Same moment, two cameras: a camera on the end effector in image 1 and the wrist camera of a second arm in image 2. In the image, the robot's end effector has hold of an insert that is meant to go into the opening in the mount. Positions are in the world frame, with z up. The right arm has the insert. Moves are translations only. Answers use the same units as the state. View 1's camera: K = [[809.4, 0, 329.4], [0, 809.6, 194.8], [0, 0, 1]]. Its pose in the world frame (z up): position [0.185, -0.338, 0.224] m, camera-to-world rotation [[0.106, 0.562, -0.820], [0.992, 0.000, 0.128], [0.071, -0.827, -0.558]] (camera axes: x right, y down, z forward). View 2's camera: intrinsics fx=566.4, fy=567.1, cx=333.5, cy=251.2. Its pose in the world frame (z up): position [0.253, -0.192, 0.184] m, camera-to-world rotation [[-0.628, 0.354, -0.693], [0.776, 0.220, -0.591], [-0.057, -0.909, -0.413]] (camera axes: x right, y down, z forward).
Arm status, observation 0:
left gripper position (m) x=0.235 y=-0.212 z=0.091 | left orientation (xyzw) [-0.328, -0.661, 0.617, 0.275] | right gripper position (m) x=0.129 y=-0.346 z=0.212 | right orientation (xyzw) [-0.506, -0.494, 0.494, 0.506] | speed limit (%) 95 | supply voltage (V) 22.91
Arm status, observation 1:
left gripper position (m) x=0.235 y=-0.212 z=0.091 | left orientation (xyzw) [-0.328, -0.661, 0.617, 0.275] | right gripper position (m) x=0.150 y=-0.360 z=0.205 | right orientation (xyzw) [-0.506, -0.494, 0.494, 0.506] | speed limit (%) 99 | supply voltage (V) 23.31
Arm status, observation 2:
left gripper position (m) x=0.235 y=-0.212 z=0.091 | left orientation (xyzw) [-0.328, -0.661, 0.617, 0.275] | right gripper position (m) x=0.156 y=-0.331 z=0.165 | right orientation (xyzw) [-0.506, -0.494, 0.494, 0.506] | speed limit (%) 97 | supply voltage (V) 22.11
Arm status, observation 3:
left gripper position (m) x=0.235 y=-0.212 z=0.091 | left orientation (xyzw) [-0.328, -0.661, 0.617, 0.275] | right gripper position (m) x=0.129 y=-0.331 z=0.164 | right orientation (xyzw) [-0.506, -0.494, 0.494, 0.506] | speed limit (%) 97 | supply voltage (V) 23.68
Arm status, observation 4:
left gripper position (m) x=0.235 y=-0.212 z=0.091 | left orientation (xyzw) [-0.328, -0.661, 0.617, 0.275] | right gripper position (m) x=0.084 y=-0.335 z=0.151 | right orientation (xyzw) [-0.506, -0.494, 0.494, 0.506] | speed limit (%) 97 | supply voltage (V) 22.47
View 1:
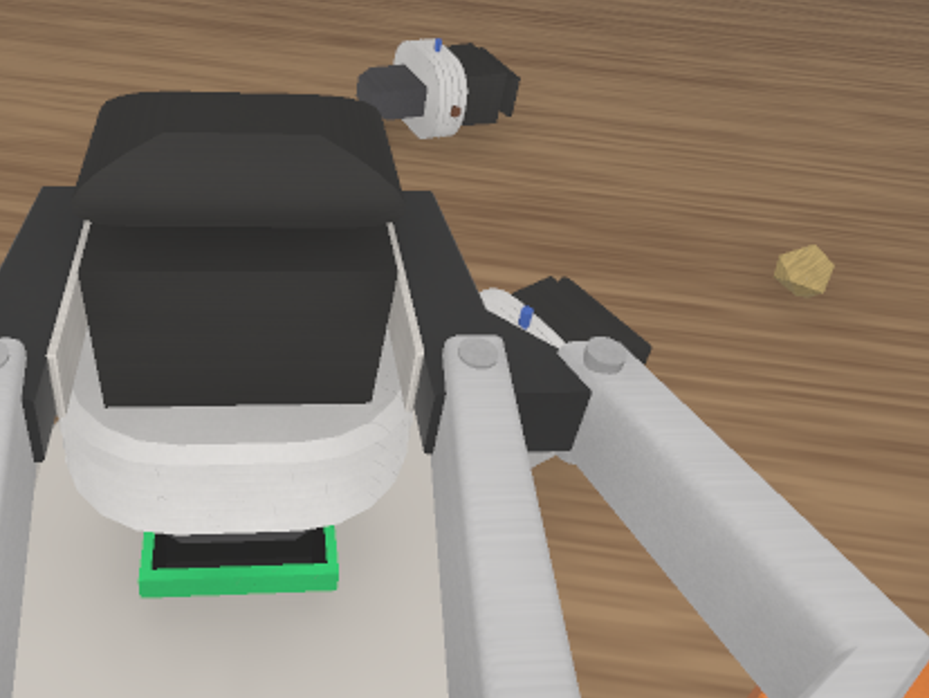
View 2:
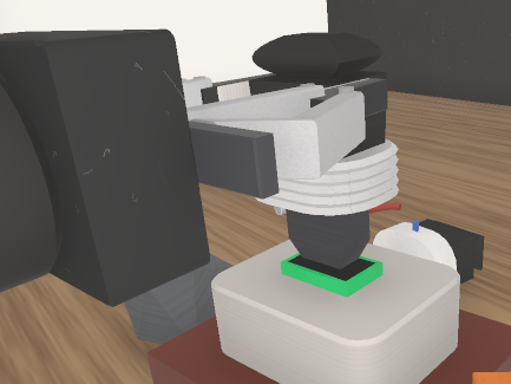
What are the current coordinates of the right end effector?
x=0.084 y=-0.335 z=0.151
